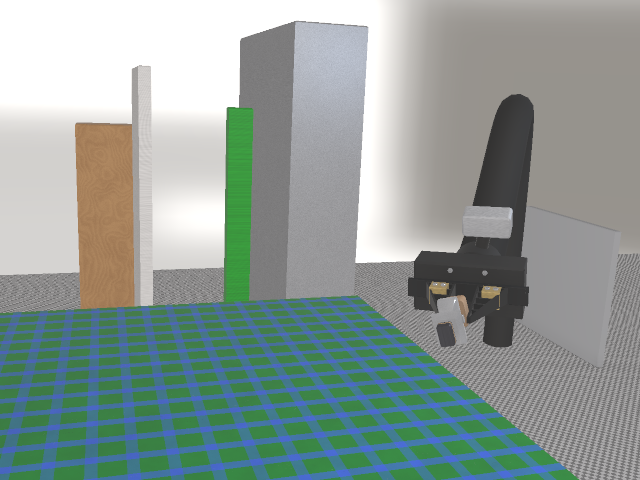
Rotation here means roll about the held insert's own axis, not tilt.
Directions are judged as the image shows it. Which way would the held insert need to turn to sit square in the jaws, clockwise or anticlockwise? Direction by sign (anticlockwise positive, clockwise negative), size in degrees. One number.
-14.0

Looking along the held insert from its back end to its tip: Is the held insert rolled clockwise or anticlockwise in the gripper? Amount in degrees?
14.0° clockwise
